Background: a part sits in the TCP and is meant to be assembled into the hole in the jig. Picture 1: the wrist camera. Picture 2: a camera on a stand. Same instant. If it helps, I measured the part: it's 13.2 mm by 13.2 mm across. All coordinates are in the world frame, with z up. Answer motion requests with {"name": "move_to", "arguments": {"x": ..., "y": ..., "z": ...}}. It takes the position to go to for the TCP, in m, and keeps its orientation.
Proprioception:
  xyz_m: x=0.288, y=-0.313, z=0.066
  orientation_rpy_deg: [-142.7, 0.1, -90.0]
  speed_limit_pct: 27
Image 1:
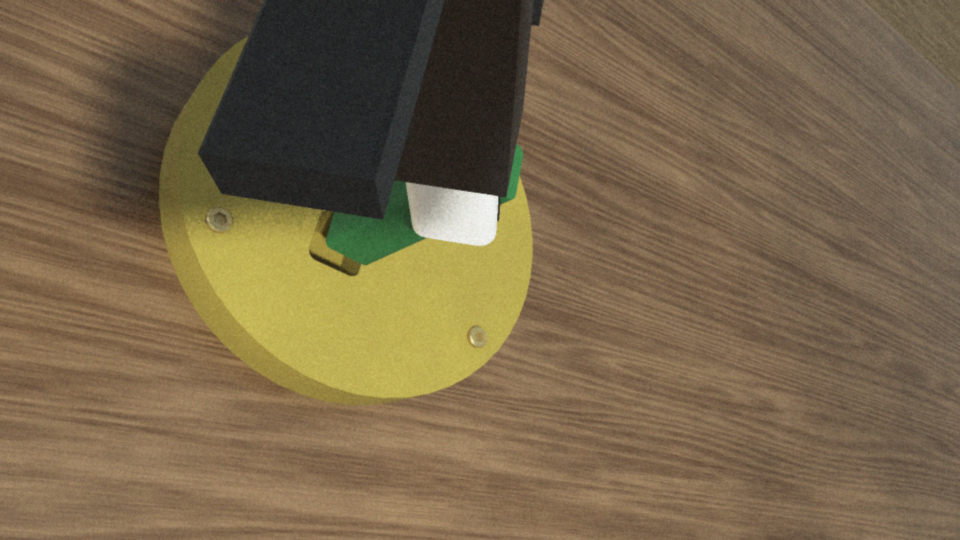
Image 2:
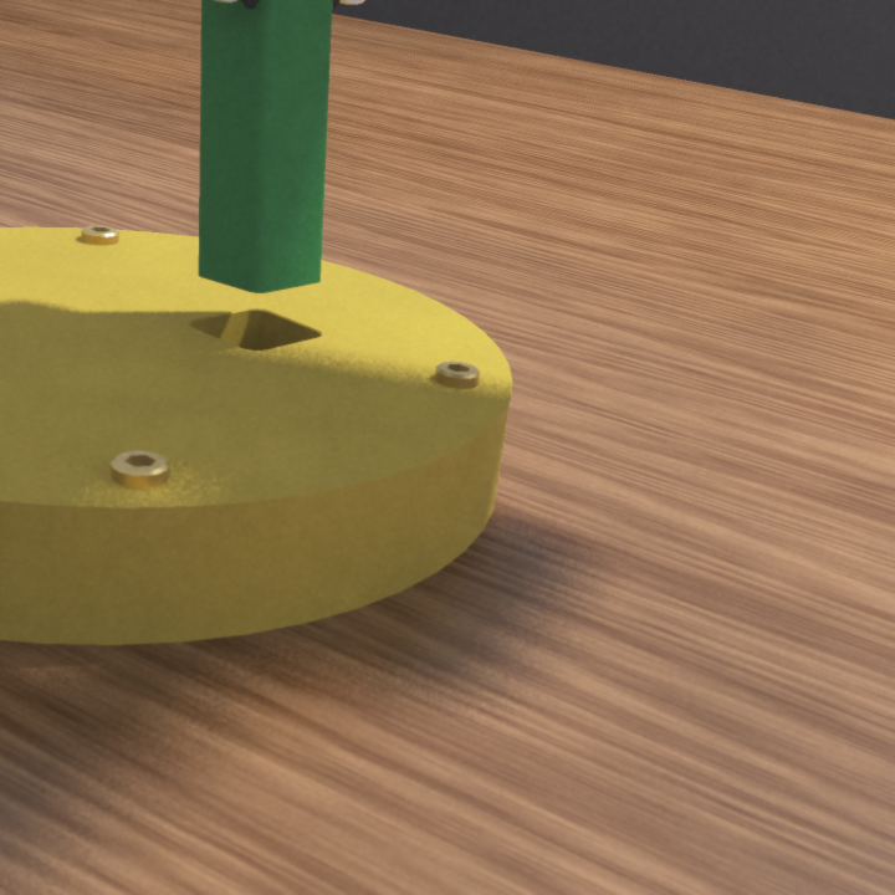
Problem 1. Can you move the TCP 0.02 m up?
{"name": "move_to", "arguments": {"x": 0.288, "y": -0.313, "z": 0.086}}
